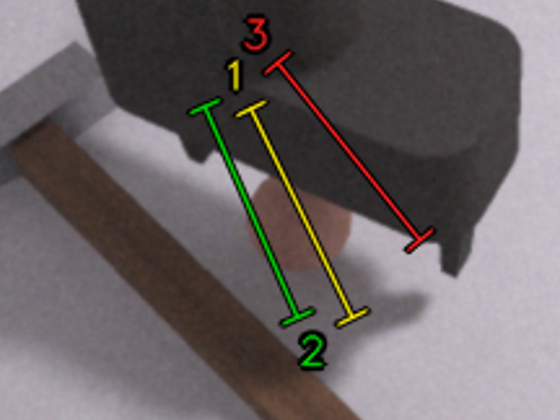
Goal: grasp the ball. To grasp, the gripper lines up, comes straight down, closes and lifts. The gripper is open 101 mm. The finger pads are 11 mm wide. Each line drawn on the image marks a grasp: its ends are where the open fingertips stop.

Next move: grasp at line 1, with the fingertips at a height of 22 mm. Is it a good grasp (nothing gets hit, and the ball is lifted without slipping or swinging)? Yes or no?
Yes
